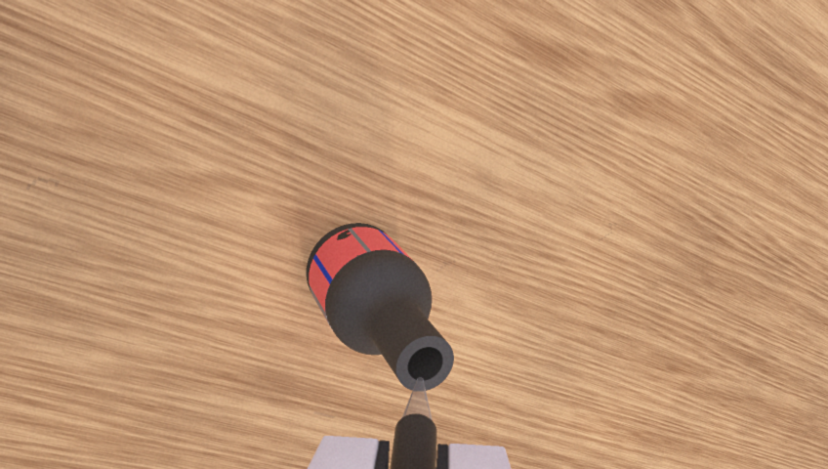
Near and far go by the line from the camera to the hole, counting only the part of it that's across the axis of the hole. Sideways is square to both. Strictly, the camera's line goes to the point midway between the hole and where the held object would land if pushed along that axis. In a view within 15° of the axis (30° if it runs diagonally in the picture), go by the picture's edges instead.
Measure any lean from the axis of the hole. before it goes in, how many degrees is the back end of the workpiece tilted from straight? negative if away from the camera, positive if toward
+13°

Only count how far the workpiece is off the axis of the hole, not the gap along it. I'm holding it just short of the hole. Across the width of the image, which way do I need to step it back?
To the right.

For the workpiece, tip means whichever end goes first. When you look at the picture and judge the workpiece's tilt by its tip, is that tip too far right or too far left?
The tip is too far right.

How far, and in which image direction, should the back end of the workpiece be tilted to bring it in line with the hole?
19° to the right

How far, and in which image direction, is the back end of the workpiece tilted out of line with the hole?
19° to the left
